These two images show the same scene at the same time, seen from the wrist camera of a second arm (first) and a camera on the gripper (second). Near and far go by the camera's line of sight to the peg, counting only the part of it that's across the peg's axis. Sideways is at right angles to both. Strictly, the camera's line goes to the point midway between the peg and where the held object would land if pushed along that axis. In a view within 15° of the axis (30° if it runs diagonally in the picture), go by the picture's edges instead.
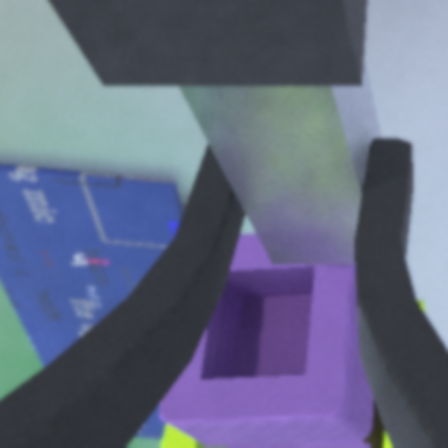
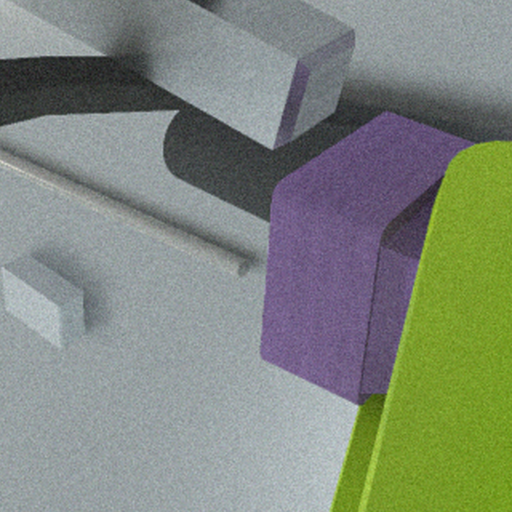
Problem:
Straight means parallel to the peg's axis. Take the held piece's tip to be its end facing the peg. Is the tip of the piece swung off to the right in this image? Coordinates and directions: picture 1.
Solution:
No.
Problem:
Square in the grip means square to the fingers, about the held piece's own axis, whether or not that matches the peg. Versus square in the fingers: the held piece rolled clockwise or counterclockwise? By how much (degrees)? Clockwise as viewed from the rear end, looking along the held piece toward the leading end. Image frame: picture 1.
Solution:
Counterclockwise, 0.2 degrees
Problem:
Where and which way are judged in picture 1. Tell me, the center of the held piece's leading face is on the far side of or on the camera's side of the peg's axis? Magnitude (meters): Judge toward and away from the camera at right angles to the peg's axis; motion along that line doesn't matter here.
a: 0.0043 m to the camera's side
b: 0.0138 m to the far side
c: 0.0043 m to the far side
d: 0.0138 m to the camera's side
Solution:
a
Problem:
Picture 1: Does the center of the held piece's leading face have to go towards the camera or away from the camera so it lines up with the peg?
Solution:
Away
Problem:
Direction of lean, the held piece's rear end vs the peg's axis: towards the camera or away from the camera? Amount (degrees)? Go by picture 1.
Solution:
Towards, 7.7 degrees
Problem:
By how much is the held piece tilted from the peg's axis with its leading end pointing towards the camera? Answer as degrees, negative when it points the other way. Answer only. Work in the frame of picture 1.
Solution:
-7.7
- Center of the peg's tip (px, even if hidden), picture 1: (332, 215)
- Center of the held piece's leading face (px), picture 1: (258, 321)
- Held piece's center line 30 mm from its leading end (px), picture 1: (331, 384)
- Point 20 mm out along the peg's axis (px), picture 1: (349, 263)
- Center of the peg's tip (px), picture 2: (323, 92)
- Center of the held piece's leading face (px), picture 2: (326, 229)
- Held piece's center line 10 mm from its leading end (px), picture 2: (402, 260)
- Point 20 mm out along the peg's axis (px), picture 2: (464, 169)
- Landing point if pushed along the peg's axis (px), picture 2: (256, 188)
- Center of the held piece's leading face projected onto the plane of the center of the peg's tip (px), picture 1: (245, 300)
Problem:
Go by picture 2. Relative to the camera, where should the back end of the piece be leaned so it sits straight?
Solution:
Away from the camera
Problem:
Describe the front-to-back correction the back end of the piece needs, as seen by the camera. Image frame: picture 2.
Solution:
Leaning away from the camera
